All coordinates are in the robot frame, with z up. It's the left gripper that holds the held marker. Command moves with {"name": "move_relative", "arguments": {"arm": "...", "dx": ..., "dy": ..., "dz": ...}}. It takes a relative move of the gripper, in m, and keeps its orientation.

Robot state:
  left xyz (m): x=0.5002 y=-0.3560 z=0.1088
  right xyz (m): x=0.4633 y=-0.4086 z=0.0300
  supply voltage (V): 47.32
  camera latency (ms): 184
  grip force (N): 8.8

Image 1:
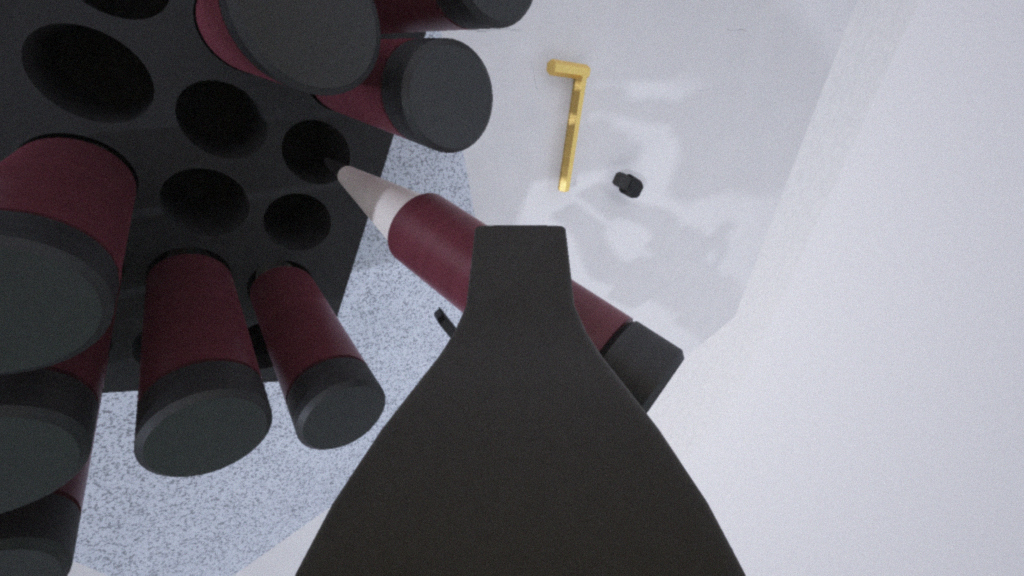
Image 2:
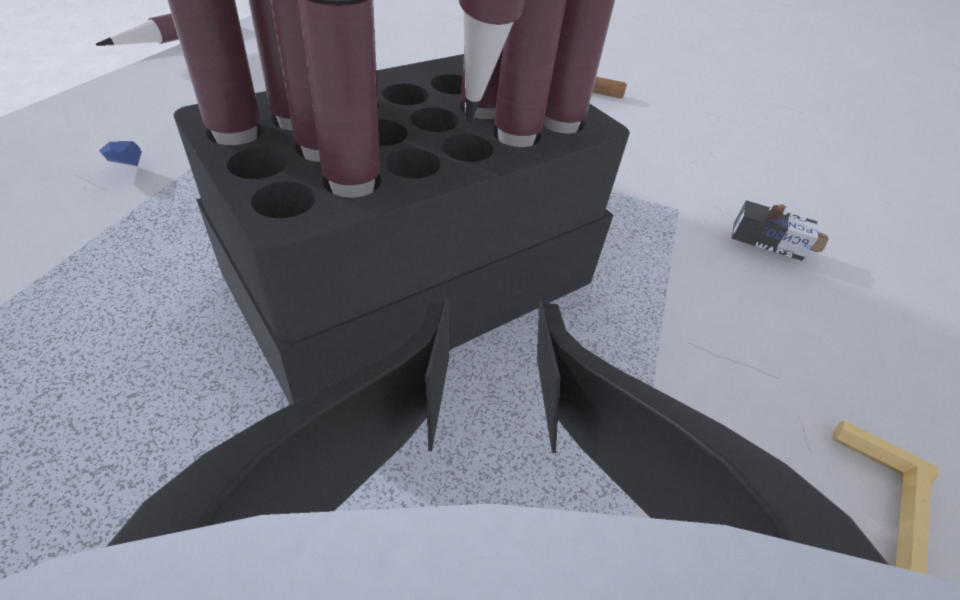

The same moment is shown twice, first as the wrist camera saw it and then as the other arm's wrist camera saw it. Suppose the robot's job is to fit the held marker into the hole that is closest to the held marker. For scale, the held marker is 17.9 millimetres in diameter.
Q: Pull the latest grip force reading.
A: 8.8 N
